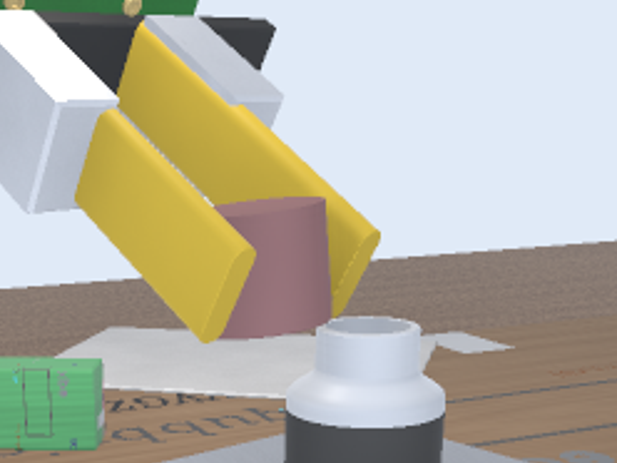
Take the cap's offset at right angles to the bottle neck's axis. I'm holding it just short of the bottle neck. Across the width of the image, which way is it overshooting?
To the left.
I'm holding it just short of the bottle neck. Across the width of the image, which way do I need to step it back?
To the right.
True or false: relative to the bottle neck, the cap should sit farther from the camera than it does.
True
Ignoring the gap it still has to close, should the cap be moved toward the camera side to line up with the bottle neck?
No
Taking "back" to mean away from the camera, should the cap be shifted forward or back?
back
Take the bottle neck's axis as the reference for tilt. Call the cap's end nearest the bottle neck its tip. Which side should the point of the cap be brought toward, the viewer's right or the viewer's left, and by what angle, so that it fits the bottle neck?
The viewer's left, 6°
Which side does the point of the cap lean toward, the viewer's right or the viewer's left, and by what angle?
The viewer's right, 6°
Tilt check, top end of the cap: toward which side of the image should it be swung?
Right
